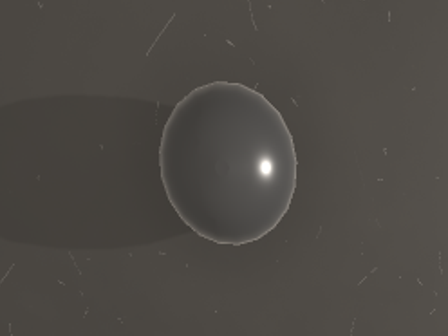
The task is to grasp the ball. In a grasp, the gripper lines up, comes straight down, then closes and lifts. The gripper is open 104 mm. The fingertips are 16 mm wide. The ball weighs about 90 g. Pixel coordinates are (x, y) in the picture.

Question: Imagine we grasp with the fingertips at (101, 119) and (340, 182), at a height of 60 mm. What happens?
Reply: It slips out of the fingers as they lift.
